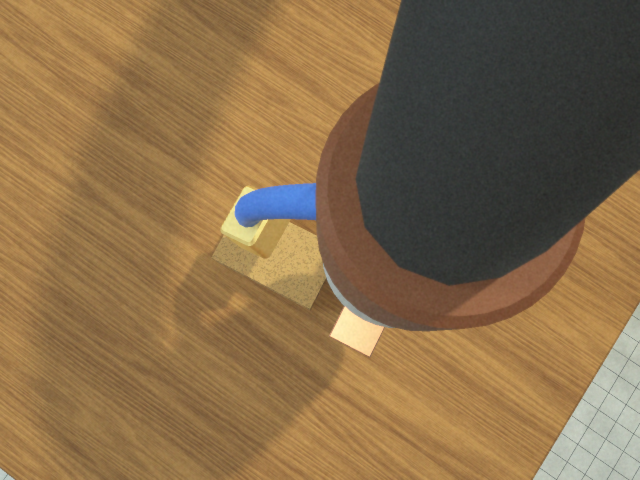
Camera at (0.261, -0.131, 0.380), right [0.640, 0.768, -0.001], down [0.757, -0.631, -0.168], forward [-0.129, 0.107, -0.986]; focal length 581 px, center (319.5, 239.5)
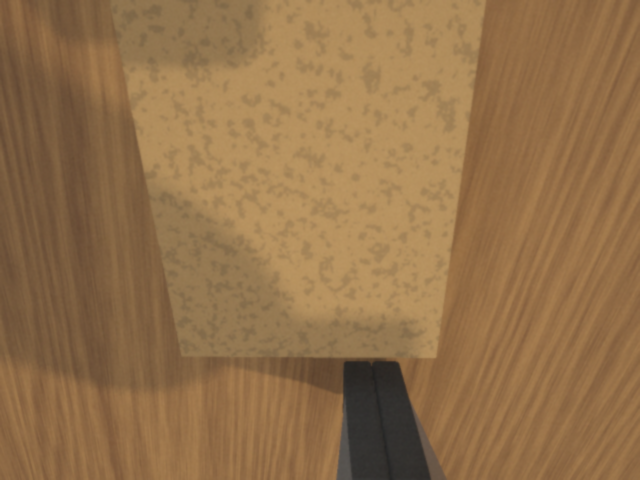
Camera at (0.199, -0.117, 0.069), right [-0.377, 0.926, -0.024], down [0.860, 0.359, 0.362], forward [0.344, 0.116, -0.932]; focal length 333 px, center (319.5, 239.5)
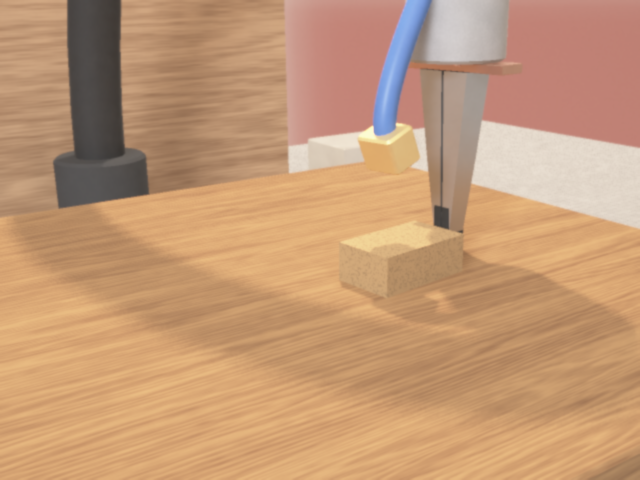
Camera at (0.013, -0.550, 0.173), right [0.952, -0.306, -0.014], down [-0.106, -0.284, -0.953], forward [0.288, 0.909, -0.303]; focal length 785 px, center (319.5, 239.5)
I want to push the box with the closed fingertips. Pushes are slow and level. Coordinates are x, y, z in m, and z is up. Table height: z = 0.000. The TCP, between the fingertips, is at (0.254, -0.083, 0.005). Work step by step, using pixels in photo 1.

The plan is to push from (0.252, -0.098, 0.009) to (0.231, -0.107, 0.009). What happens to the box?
Center of mass: (277, 255)
Path: (351, 294) to (318, 277)
The line of the push goes through the center of mass.
That leaves almost no lever to turn it.
Answer: It slides along with almost no turn.
